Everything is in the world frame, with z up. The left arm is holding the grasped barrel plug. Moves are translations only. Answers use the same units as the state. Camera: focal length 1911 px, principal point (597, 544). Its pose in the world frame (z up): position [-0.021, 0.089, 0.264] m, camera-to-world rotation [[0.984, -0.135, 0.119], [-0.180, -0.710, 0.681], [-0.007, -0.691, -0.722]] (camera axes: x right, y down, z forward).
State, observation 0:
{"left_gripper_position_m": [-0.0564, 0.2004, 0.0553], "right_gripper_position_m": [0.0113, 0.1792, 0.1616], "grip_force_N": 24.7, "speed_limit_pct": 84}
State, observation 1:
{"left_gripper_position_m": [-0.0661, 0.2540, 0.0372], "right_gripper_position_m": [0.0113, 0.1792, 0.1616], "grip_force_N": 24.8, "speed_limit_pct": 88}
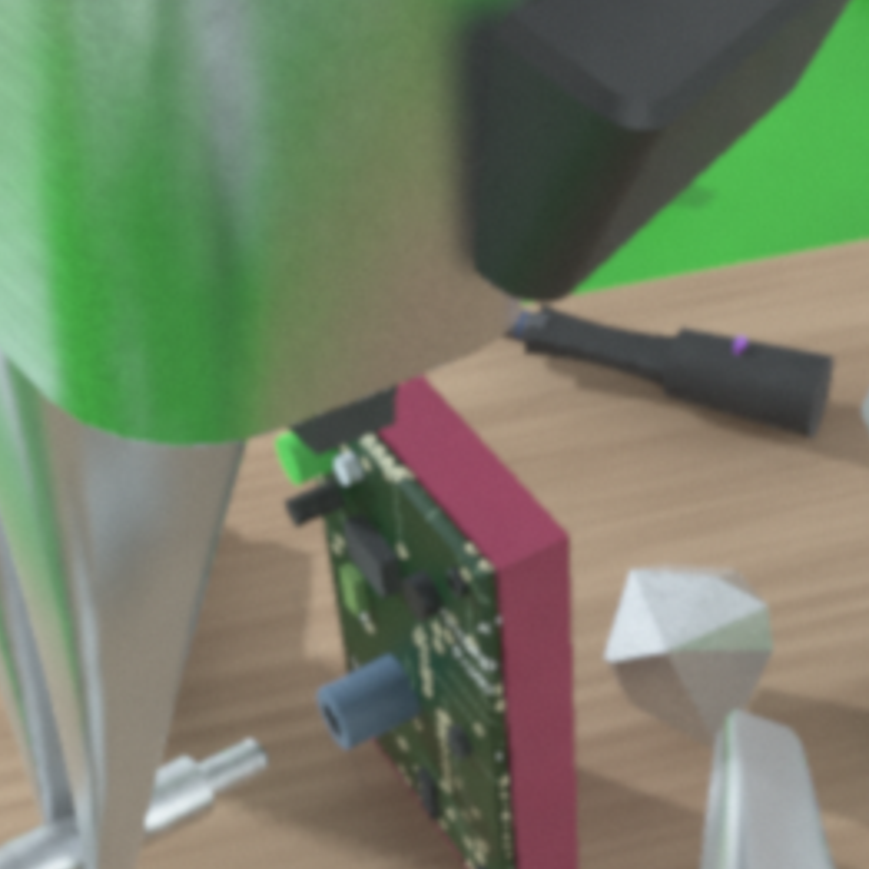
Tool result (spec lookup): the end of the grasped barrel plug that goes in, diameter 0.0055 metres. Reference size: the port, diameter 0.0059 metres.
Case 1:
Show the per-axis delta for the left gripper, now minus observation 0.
[-0.0097, 0.0536, -0.0181]
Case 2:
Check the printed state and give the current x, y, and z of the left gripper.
[-0.0661, 0.2540, 0.0372]
